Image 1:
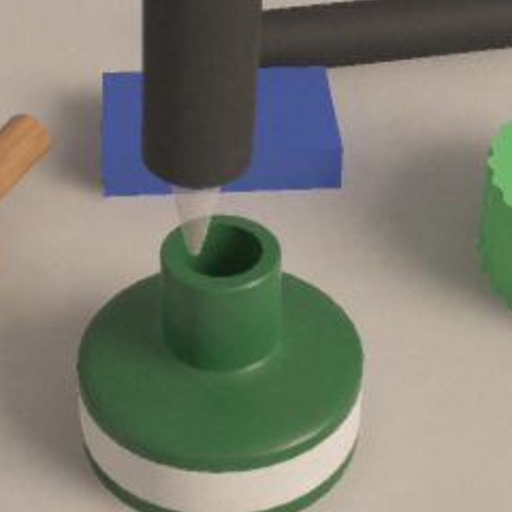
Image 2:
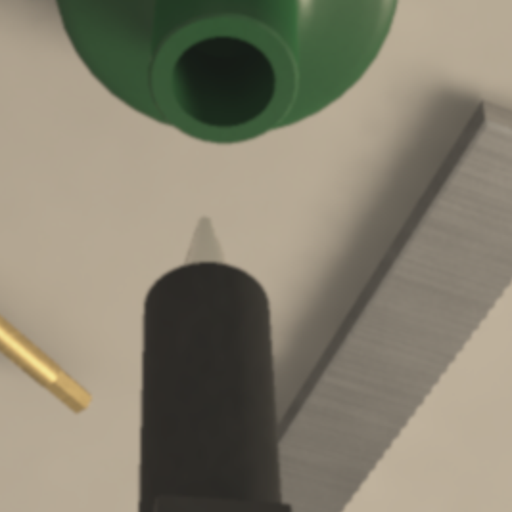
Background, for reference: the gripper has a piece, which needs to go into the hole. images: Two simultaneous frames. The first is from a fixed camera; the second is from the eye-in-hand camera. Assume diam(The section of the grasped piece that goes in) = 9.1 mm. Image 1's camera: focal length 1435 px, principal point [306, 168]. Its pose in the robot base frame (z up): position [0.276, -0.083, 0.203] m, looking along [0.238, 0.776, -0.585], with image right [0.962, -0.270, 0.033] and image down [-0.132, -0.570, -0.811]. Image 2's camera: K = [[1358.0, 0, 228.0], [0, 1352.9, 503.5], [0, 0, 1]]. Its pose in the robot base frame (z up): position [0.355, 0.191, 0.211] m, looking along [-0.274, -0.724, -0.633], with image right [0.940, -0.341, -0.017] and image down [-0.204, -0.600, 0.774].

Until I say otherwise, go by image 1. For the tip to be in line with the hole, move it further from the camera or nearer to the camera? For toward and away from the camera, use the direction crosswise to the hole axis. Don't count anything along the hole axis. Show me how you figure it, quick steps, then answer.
Image 1: tip at [193, 251], hole at [220, 250]
Image 2: tip at [204, 222], hole at [223, 83]
Let g be the gap along the axis, d the offset away from image 1's camera, and s the offset to the right in image 1
s ≈ -4.2 mm
In image 1 it looks -0.1 mm out along the axis: 0.78 g + 0.63 d + 0.01 s = -0.1
In image 2 it looks 18.1 mm out along the axis: 0.55 g - 0.82 d - 0.14 s = 18.1
Solving: g = 11.1 mm, d = -13.9 mm
So: Further
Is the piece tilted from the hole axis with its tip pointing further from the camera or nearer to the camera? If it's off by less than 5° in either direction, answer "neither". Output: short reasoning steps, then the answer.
If it were straight, the piece would be seen about 51° from end-on
It's seen about 51° from end-on
Its tail end leans 51 - 51 = 0°
So: neither
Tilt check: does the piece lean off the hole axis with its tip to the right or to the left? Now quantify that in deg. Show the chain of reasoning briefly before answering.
Tip at [193, 251]
30 mm back along its center line: [199, 83]
If it were straight, that would be at [190, 83]
The difference has a component of 8.7 px to the right
At about 7.22 px/mm, that's 8.7 / 7.22 = 1.2 mm
Its tail end leans asin(1.2 / 30) = 2° that way, so its tip points to the left
So: Left, 2°
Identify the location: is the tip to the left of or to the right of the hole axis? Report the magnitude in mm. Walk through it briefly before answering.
Tip at [193, 251], hole at [220, 250]
Gap along the axis ≈ 11.2 mm
Pushed straight in, it lands at [194, 306]
Its miss has a component of 26.6 px to the left
Scale that way ≈ 6.28 px/mm
Offset = 26.6 / 6.28 = 4.2 mm
So: Left, 4.2 mm
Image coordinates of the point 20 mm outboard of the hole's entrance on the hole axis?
[220, 150]
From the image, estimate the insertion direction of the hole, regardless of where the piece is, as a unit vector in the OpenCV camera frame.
[-0.03, 0.81, 0.58]
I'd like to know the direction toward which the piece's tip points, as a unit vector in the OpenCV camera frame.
[-0.07, 0.81, 0.58]
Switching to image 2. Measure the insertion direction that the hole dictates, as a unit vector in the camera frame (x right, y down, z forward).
[0.02, -0.77, 0.63]
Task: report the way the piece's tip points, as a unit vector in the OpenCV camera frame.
[-0.02, -0.77, 0.64]
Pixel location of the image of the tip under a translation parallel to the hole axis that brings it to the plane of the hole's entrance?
[207, 171]
